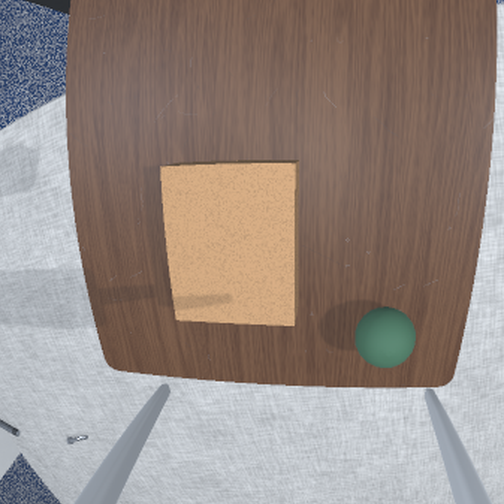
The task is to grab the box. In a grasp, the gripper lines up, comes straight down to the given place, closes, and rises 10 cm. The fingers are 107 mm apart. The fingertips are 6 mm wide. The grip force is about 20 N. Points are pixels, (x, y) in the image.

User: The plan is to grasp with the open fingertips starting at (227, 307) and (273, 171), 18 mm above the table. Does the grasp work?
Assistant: No.
